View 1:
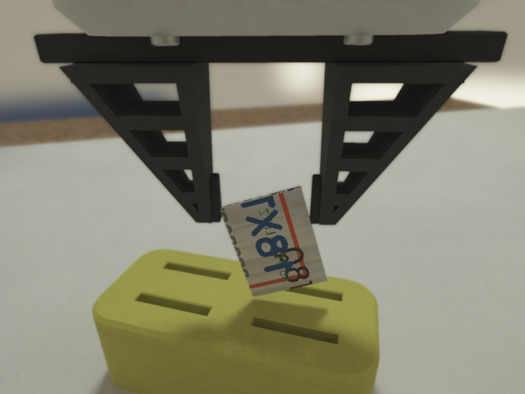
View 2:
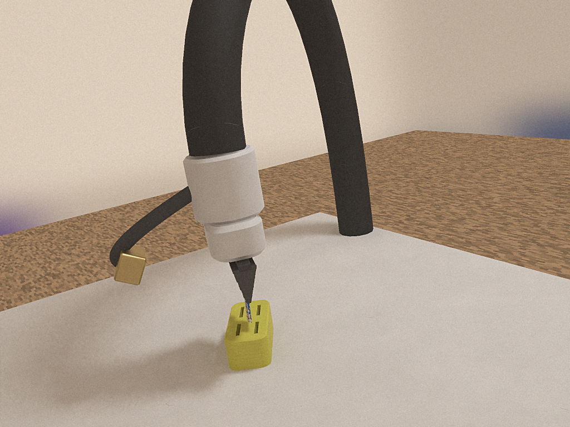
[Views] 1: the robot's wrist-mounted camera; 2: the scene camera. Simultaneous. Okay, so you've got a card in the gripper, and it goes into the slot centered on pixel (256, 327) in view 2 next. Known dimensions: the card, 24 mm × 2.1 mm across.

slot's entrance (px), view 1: (303, 289)
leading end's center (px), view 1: (289, 287)
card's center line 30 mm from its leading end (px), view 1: (261, 203)
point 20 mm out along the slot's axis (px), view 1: (307, 239)
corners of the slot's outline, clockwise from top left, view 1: (268, 280), (342, 293), (341, 300), (265, 286)
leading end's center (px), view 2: (249, 321)
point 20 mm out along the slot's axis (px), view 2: (253, 308)
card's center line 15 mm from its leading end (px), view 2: (247, 305)
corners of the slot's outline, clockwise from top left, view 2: (255, 321), (258, 321), (257, 333), (253, 333)
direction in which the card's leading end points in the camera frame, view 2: [0.13, 0.99, -0.04]
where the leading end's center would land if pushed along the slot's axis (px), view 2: (250, 326)
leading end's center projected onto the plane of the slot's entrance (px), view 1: (289, 300)

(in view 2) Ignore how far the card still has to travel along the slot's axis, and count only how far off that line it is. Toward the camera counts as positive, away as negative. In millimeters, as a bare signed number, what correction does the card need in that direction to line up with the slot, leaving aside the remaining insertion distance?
5

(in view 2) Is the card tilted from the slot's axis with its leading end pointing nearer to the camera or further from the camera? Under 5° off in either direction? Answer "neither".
nearer

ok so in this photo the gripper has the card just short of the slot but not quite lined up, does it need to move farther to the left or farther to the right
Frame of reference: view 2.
farther to the right

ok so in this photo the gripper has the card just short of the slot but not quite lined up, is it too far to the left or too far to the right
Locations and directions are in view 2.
too far to the left

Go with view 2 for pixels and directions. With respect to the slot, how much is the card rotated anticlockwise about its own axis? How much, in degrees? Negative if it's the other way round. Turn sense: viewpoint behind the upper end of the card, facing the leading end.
+13

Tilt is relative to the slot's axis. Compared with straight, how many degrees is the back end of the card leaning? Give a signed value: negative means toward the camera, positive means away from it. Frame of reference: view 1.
+2°

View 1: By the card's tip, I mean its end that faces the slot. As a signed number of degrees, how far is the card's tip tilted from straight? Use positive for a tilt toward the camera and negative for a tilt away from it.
+2°
